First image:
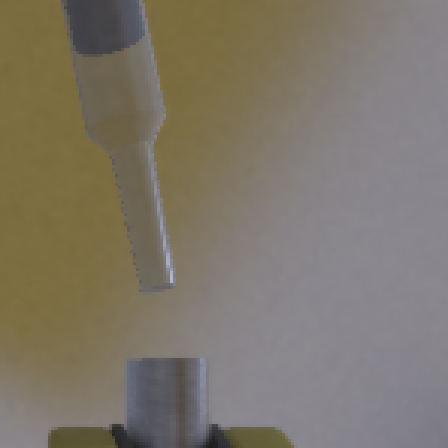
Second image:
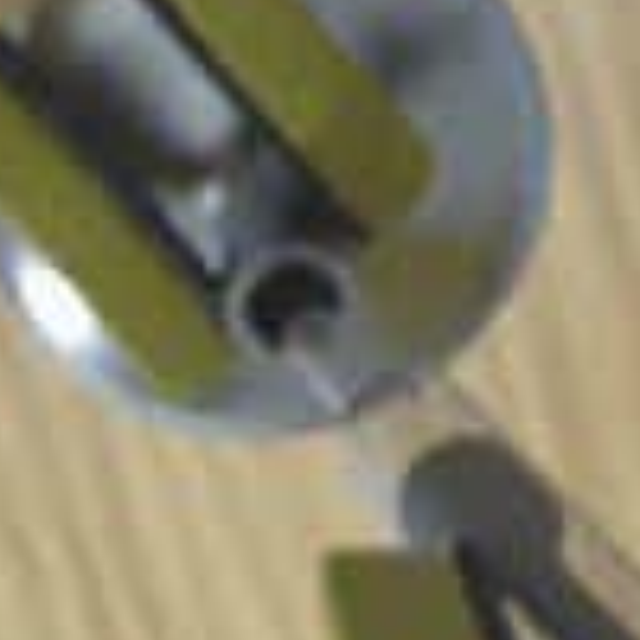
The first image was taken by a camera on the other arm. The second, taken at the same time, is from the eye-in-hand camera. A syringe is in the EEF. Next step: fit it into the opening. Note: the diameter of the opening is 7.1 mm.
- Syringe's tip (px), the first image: (158, 288)
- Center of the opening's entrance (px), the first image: (167, 359)
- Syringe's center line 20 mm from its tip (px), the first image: (126, 126)
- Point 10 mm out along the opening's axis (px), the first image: (168, 275)
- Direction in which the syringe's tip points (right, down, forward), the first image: [0.17, 0.98, -0.10]
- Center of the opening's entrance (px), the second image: (293, 307)
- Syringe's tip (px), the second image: (313, 337)
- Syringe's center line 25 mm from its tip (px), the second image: (431, 466)
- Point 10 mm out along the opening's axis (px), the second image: (305, 359)
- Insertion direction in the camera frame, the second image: [0.00, -0.42, 0.91]
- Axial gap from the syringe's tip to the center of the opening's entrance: 0.0084 m
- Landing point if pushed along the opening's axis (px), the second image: (302, 294)
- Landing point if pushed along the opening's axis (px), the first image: (158, 359)
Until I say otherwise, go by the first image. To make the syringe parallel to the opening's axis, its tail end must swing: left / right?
Right
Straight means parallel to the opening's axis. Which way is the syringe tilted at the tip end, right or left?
Right
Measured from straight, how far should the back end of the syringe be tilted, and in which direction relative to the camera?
4.8°, toward the camera
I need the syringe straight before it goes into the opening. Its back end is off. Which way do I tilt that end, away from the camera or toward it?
Toward the camera.
